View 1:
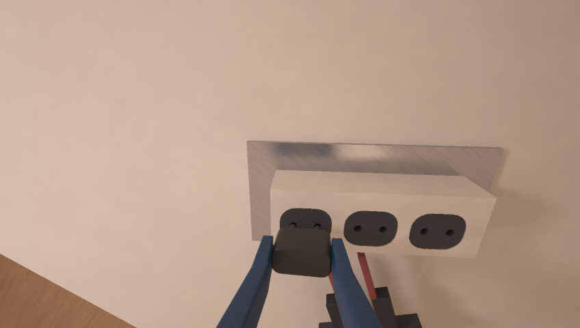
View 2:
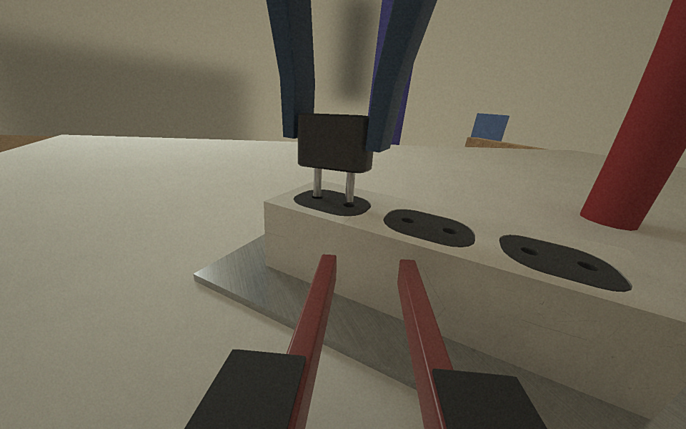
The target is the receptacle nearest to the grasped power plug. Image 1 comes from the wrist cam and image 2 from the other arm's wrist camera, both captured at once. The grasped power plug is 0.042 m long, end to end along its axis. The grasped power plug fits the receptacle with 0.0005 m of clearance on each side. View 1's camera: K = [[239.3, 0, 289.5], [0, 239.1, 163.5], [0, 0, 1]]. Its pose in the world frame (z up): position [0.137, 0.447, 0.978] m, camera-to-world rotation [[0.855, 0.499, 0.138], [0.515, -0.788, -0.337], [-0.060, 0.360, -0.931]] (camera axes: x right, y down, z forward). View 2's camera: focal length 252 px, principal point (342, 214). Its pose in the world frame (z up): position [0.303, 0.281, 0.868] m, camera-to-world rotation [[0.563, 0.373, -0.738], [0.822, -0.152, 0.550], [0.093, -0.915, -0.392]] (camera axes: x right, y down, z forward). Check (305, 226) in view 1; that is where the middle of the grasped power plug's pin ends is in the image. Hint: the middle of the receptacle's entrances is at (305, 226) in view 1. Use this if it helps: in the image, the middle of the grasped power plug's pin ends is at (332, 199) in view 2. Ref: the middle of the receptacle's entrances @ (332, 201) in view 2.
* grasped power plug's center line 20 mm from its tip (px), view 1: (303, 242)
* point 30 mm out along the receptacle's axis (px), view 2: (337, 143)
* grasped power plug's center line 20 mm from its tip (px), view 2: (334, 161)
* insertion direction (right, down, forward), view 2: [-0.09, 0.92, 0.39]
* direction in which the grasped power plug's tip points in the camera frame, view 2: [-0.06, 0.95, 0.30]
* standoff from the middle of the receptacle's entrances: 1 mm
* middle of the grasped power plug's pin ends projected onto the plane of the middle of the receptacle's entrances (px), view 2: (332, 201)
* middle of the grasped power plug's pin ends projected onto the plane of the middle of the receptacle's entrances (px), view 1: (305, 226)
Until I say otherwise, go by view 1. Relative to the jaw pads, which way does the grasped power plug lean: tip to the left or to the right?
right
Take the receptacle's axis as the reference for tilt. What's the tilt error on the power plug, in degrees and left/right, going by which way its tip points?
4° right
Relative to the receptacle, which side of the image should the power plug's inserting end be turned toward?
Left
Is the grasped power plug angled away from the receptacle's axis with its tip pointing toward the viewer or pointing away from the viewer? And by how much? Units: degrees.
away, 4°
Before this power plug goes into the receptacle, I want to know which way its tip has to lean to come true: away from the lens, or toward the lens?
Toward the lens
